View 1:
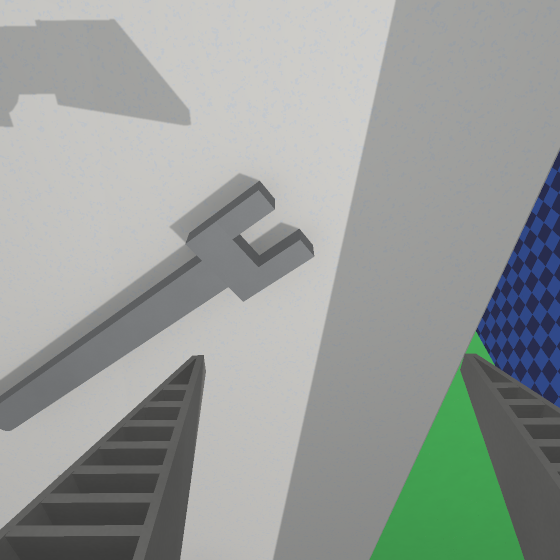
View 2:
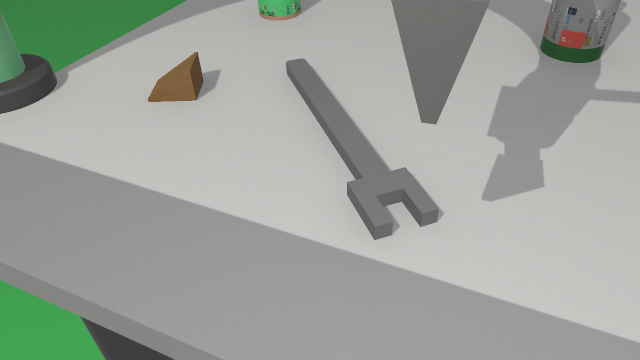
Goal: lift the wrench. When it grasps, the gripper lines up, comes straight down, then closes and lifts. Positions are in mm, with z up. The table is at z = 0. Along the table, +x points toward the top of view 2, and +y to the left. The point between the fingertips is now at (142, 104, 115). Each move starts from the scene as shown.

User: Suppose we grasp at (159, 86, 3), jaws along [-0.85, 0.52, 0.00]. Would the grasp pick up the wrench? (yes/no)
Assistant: no

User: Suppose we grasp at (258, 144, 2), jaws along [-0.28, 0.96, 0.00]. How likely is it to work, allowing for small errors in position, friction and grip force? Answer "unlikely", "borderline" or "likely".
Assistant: likely

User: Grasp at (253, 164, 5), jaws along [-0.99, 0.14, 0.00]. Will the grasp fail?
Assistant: Yes.

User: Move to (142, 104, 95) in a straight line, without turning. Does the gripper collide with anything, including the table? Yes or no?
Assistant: No

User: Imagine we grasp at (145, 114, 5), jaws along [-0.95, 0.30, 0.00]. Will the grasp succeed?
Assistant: No.

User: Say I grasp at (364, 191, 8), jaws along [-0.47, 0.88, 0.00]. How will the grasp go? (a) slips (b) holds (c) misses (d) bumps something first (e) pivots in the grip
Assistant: e

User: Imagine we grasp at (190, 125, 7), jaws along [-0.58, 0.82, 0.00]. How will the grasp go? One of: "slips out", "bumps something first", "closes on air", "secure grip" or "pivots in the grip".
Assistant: pivots in the grip

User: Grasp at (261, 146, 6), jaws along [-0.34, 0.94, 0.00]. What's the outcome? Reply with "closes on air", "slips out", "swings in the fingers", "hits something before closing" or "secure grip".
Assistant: secure grip

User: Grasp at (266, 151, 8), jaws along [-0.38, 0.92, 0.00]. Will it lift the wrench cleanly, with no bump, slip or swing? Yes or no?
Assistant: Yes

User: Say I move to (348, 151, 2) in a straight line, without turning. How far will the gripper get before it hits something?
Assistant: About 219 mm

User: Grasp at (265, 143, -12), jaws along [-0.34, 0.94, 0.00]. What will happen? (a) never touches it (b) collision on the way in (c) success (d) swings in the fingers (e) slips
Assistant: b

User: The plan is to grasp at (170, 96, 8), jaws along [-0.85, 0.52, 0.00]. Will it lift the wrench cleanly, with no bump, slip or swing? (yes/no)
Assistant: no
